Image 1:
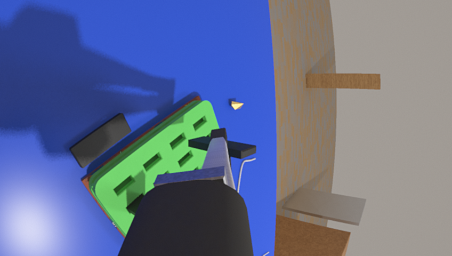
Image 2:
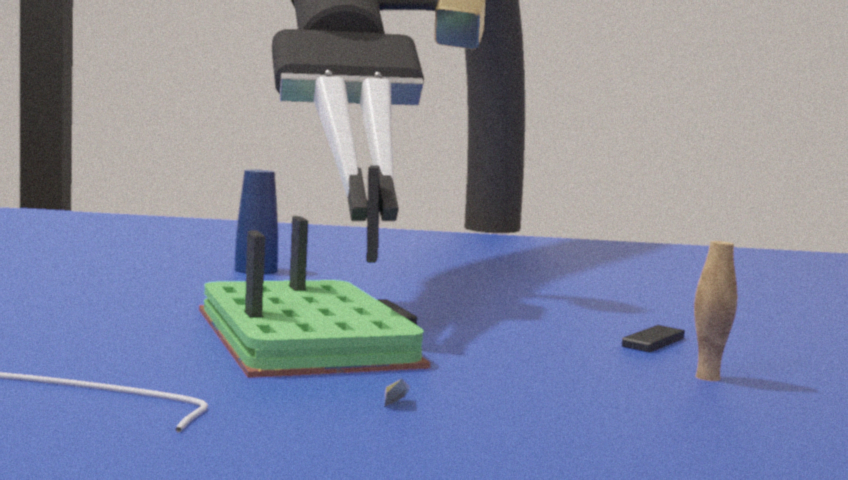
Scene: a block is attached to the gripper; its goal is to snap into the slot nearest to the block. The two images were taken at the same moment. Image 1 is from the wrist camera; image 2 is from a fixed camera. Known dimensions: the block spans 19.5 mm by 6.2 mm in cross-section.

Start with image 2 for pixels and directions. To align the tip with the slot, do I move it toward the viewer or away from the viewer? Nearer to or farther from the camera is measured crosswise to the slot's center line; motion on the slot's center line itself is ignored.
Toward

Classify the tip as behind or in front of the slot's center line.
Behind

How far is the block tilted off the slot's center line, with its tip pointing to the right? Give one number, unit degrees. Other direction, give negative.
2

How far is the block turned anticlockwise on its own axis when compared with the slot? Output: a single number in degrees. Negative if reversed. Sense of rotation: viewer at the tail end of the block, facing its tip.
-23

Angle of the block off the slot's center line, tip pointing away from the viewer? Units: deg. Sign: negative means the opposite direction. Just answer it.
-1

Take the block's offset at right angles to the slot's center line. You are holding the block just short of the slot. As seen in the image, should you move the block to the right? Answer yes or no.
No

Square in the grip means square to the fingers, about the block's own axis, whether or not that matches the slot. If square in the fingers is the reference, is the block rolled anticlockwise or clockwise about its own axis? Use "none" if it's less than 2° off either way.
Clockwise
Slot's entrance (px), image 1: [178, 140]
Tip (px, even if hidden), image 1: [195, 141]
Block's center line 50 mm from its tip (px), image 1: [241, 150]
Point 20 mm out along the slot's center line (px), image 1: [192, 143]
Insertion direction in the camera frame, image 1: [-0.77, -0.08, 0.63]
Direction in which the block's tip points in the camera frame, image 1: [-0.76, -0.12, 0.64]
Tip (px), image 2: [372, 260]
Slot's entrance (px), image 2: [362, 310]
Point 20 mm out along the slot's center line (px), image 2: [364, 278]
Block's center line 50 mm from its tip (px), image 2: [374, 178]
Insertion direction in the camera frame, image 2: [-0.06, 0.99, 0.14]
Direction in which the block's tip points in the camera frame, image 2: [-0.03, 0.99, 0.12]
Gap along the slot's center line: 30 mm
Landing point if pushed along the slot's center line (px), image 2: [369, 309]
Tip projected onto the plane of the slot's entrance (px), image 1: [174, 137]
